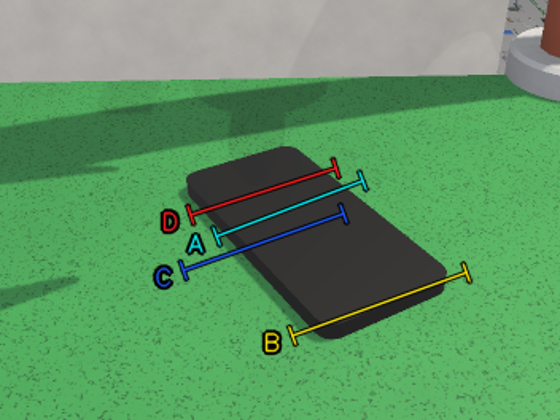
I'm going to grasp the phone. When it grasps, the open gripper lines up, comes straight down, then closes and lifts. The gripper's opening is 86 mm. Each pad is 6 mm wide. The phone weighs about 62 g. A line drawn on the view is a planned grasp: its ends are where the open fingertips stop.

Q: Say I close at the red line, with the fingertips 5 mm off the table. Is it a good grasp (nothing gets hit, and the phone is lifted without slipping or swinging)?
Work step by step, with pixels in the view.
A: Open fingertips: [190, 214] and [335, 168]
Way in: clear.
The fingers overlap it by 3 mm from their tips.
Width at the pads: 66 mm
Once gripped, the pads press on it head-on.
Weight: about 62 g
Center of mass: [305, 227], 38 mm horizontally from the middle of where it's gripped
The pads can hold that.
Answer: Yes.
